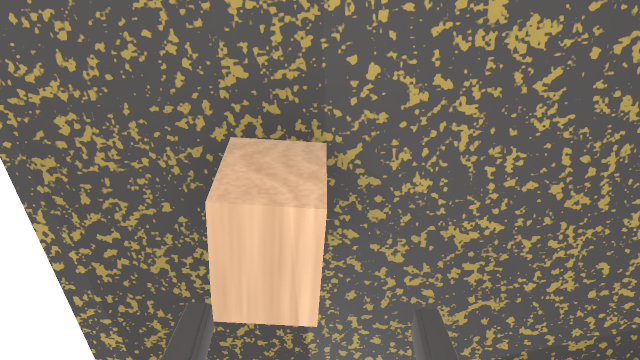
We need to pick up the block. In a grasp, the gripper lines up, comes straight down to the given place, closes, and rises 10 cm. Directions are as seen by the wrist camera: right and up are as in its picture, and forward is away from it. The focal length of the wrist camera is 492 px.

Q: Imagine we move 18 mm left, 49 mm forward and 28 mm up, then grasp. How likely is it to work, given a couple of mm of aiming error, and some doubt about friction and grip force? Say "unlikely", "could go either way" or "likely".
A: likely

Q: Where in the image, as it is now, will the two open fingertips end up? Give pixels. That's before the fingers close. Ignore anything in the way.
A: (194, 212) and (344, 216)

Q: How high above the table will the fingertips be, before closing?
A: 19 mm

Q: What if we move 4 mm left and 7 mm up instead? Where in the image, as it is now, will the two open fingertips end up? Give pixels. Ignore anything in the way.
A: (201, 293) and (400, 298)

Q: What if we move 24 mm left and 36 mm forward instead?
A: (170, 289) and (331, 293)
